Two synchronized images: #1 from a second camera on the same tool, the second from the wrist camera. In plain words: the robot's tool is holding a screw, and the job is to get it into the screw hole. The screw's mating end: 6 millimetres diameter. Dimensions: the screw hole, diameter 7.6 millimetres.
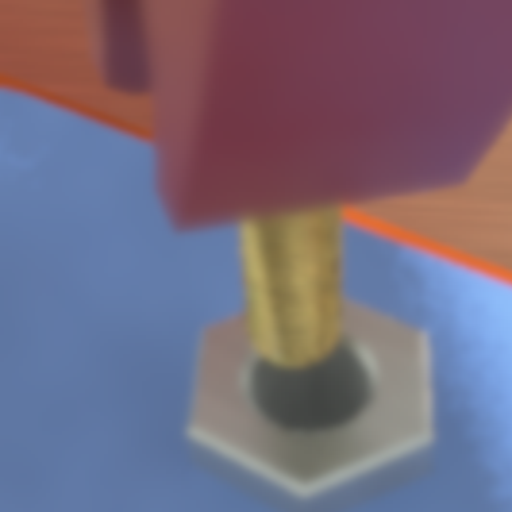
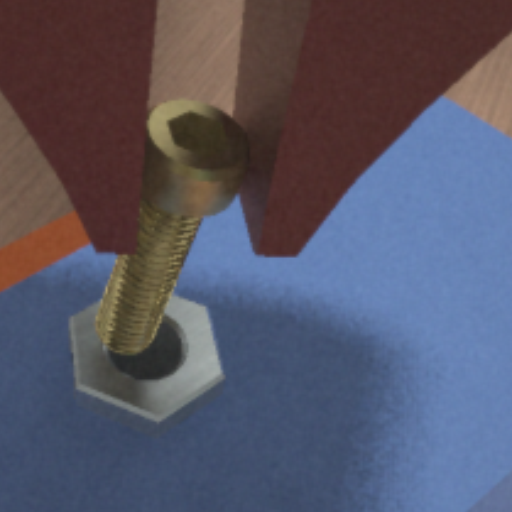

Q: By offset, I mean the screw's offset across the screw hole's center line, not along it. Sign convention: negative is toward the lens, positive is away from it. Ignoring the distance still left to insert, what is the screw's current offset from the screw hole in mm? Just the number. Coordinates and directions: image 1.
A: 2.2

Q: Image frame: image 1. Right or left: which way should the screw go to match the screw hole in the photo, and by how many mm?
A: Right, 0.7 mm

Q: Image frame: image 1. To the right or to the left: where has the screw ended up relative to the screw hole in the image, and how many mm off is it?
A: To the left, 0.7 mm

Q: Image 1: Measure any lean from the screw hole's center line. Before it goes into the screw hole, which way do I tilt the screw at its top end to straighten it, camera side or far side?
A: Far side

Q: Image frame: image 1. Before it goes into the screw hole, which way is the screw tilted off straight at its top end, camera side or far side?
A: Camera side

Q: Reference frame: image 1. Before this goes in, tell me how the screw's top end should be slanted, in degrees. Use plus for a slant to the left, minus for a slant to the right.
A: +3°
